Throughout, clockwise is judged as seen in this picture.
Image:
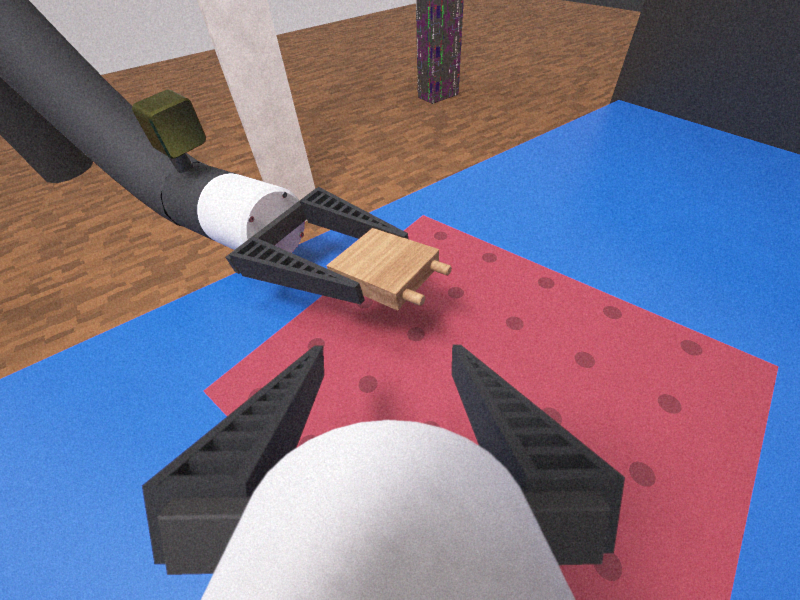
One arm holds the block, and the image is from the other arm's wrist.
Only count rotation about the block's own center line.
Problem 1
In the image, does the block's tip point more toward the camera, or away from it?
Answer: toward

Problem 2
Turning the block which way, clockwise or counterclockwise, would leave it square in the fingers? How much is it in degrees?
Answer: counterclockwise, 5 degrees
